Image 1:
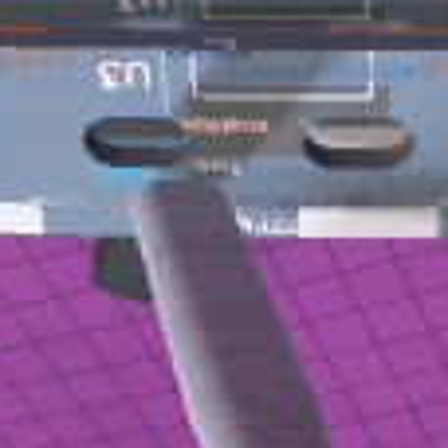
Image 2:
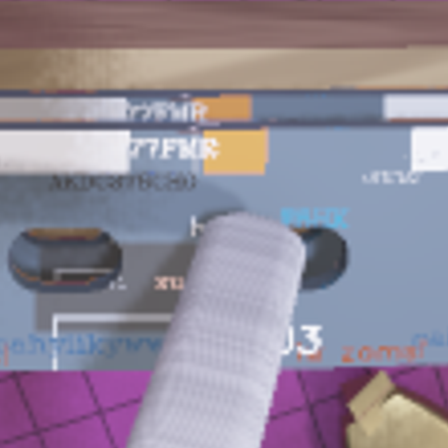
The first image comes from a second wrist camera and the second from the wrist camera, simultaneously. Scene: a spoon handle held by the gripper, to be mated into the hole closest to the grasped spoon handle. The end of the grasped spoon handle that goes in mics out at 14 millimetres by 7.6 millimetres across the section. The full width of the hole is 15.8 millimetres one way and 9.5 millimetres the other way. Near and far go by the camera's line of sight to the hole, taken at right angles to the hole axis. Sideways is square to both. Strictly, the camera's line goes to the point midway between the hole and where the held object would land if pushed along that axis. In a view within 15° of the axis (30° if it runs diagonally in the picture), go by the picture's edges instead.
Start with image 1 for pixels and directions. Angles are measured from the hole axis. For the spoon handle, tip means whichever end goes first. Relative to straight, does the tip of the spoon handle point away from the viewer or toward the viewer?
away

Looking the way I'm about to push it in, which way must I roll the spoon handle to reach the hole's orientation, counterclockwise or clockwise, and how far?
Counterclockwise, 9.5°.

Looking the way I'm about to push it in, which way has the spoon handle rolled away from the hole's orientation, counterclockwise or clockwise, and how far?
Clockwise, 9.5°.

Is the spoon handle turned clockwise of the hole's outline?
Yes.

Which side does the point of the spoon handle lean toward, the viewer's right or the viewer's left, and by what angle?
The viewer's left, 11.5°

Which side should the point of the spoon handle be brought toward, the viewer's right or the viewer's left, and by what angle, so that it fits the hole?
The viewer's right, 11.5°

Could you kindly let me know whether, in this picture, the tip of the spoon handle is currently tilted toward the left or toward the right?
The tip is tilted toward the left.

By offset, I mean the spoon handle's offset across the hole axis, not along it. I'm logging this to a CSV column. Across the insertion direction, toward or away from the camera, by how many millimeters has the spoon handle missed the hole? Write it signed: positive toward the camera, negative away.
-5

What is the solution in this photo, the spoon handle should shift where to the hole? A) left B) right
A

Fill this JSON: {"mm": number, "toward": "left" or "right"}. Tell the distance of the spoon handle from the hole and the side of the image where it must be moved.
{"mm": 6, "toward": "left"}
